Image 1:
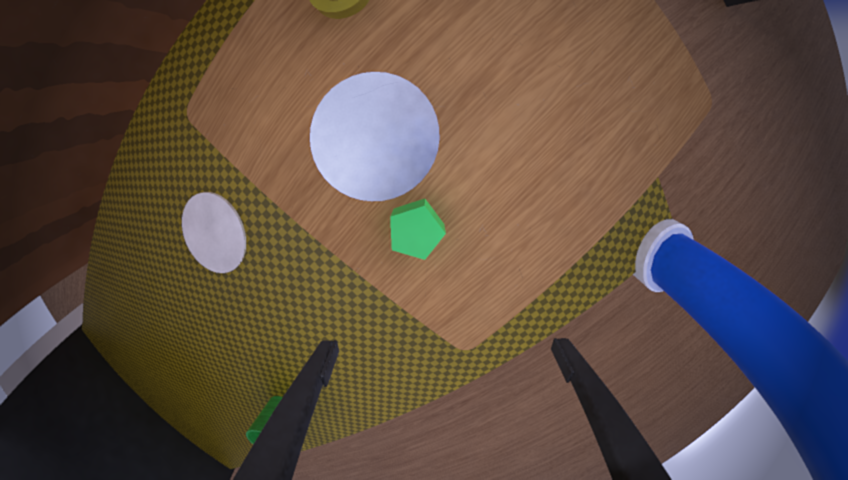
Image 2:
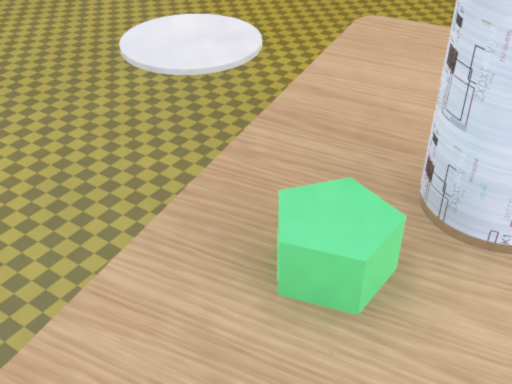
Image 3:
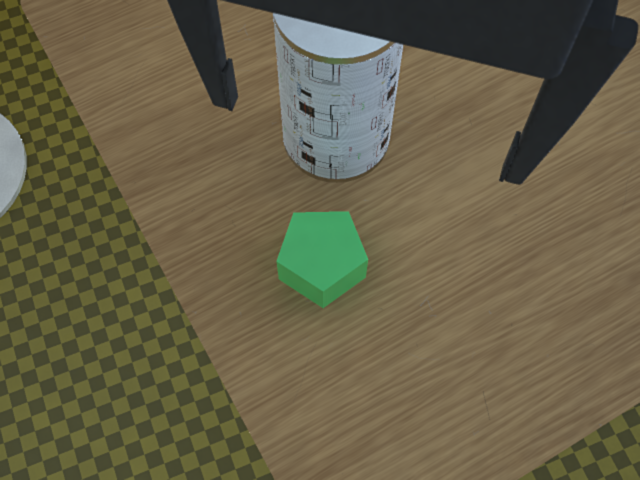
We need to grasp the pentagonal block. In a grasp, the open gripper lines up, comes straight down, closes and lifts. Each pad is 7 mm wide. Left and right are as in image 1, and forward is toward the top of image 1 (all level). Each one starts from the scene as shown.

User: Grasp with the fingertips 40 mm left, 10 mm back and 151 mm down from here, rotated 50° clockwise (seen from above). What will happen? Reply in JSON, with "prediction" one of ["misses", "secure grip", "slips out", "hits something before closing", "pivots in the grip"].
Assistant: {"prediction": "slips out"}

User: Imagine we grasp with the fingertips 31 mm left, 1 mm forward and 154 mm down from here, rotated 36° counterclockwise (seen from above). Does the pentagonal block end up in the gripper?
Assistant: Yes.

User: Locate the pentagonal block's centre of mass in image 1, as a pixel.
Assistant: (415, 228)

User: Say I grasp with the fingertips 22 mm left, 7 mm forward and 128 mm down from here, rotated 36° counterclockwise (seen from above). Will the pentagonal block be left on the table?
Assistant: Yes.

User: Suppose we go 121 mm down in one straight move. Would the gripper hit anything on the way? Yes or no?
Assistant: No

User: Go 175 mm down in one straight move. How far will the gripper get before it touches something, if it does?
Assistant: About 149 mm

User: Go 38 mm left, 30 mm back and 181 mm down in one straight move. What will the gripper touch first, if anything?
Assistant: The can
